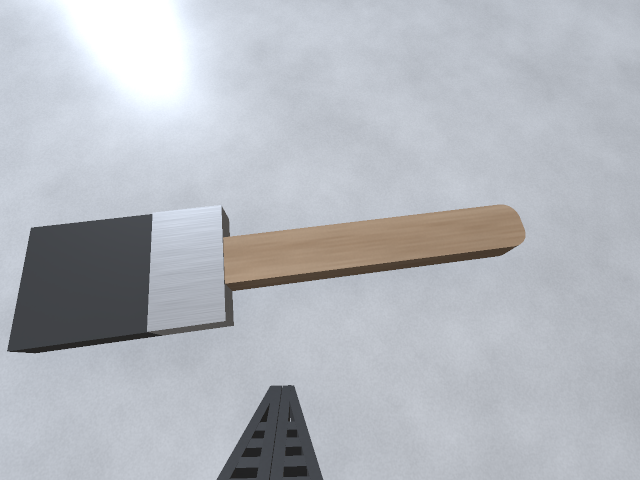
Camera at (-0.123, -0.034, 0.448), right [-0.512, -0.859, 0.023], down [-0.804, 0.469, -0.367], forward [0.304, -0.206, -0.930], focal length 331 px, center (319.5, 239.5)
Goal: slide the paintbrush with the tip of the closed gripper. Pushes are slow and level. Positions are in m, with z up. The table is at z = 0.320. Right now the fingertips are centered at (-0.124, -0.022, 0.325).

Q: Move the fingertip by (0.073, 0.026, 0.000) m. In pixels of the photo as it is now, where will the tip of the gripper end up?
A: (135, 253)

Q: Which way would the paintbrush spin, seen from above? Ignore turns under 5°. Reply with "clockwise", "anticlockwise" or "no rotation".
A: clockwise
